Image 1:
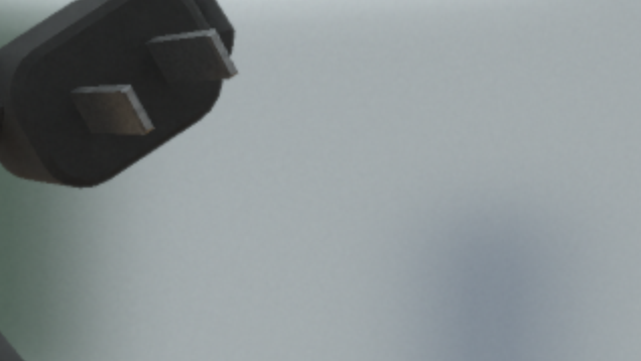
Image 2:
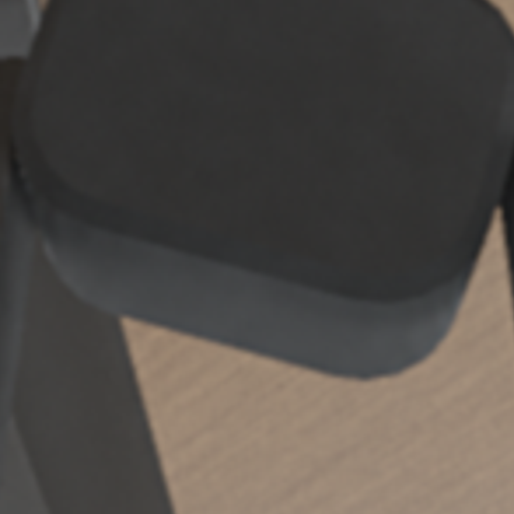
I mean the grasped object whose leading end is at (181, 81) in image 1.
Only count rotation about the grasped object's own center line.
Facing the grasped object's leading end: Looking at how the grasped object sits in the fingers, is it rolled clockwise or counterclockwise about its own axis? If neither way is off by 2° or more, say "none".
Counterclockwise
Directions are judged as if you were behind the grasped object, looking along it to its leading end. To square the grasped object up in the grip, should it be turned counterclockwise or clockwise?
Counterclockwise
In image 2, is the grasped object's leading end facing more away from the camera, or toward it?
Away
